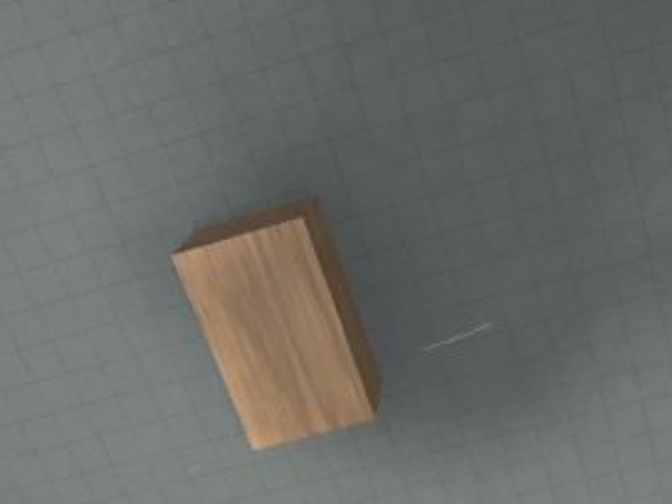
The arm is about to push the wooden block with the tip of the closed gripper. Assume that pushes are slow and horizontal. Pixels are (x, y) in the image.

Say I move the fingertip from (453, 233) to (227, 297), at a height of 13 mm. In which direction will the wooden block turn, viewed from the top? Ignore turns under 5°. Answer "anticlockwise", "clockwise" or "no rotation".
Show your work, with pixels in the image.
In the image, it goes mostly left.
The center of mass is at (285, 323).
The push's line passes above the center of mass.
Pushing left, above the center of mass, turns it counterclockwise.
Answer: anticlockwise
